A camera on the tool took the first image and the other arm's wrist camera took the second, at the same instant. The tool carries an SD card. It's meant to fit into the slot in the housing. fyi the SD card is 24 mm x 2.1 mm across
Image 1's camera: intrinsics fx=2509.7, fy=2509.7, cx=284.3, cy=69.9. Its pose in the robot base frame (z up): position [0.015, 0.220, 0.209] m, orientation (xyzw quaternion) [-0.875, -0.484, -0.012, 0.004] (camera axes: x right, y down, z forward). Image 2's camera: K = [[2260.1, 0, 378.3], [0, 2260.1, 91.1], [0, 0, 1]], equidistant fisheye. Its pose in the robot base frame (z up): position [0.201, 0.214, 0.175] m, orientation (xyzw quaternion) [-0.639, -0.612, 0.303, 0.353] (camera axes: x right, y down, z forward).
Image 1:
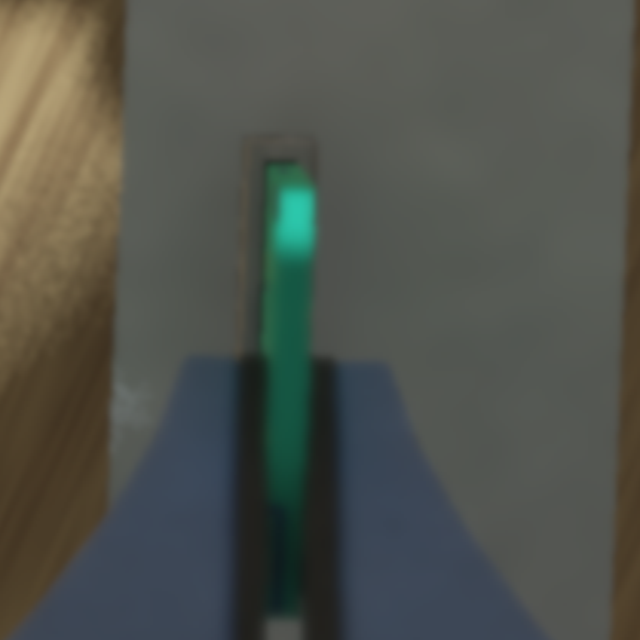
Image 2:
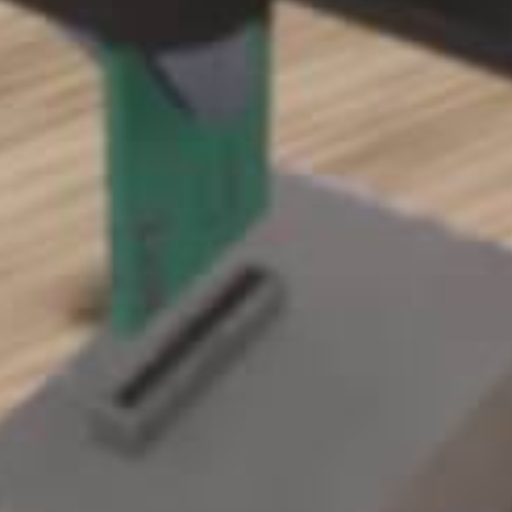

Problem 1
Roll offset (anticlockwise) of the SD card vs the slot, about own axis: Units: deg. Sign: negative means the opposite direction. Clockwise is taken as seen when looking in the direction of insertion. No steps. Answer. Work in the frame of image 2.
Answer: 0
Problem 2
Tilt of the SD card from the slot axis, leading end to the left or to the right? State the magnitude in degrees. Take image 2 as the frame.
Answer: 0°
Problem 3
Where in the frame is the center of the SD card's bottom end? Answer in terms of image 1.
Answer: x=277, y=340
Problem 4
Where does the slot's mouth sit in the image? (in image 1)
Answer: x=274, y=328
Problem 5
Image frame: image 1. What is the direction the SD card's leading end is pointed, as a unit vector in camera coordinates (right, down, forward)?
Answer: [-0.02, 0.00, 1.00]
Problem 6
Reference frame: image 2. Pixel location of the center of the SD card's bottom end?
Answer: x=192, y=272
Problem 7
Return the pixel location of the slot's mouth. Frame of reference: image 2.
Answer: x=192, y=335
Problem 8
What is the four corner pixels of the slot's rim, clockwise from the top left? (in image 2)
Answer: x=110, y=400, x=250, y=266, x=269, y=274, x=130, y=409
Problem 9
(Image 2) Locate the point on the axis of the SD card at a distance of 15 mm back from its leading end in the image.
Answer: x=191, y=145
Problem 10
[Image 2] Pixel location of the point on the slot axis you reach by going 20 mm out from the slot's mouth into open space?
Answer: x=191, y=171
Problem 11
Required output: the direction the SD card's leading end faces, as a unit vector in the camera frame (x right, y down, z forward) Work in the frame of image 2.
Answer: [-0.04, 0.82, 0.56]
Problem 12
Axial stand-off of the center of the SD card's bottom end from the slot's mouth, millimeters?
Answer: 7.9 mm
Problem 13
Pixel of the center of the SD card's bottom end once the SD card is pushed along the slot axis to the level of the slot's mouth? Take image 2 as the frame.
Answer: x=193, y=335
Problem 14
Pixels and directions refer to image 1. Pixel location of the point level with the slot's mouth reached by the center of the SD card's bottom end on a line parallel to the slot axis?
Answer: x=275, y=328
